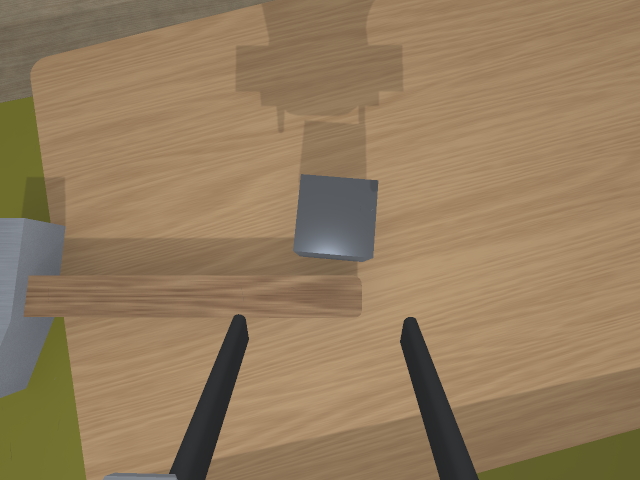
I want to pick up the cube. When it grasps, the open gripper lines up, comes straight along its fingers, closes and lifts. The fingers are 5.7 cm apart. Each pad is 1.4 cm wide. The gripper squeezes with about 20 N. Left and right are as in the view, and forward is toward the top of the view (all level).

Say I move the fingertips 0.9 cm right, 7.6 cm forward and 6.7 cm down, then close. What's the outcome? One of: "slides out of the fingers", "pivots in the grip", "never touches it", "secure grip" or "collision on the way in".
secure grip

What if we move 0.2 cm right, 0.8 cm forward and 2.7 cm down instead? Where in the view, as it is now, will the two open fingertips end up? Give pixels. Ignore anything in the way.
[268, 300] and [389, 301]

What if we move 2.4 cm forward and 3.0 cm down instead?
[266, 264] and [382, 266]

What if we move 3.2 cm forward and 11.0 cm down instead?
[287, 258] and [361, 259]

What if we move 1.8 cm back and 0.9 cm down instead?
[252, 368] and [396, 371]

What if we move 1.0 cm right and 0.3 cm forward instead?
[275, 318] and [428, 321]

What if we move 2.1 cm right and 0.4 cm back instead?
[303, 337] and [458, 340]

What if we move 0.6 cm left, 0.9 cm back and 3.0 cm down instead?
[251, 334] and [371, 336]
